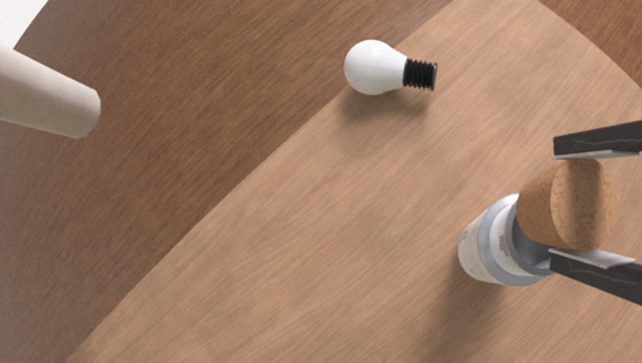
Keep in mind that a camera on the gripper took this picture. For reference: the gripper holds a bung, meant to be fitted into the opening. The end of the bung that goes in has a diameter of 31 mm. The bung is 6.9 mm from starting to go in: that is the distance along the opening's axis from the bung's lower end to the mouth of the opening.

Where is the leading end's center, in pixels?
[543, 209]
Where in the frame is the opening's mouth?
[544, 232]
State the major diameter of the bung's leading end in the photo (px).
66 px
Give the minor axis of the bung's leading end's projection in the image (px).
52 px
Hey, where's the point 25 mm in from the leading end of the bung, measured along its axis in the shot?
[578, 204]
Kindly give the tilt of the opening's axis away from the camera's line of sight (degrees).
22°
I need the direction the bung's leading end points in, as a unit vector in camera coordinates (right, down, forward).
[0.09, 0.14, 0.99]
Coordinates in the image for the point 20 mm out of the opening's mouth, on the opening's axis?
[562, 225]
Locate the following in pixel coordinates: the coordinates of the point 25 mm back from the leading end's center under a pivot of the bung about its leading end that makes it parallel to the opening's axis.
[567, 196]
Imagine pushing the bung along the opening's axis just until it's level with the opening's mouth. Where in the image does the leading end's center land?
[538, 212]
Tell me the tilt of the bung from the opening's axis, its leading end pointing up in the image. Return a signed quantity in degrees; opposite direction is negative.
10
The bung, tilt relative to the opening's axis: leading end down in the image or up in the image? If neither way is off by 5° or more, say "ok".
up
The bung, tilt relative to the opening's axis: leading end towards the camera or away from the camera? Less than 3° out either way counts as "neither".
towards
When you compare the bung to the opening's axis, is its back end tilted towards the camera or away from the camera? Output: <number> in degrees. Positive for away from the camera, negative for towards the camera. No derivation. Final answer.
9
